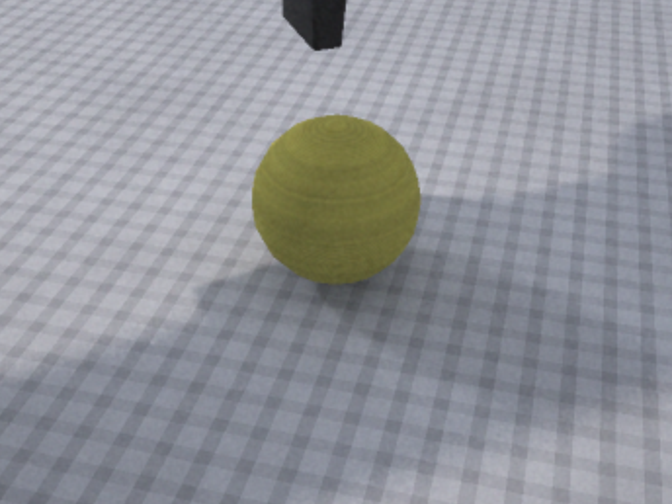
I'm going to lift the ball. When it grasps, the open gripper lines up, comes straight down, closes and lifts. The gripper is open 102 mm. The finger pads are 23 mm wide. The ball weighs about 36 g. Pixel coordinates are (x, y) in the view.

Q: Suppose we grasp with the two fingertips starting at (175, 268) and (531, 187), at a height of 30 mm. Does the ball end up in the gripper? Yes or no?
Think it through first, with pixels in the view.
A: Way in: clear.
The fingers overlap it by 15 mm from their tips.
They meet a corner or a slope.
That's too steep for friction to hold.
Answer: No
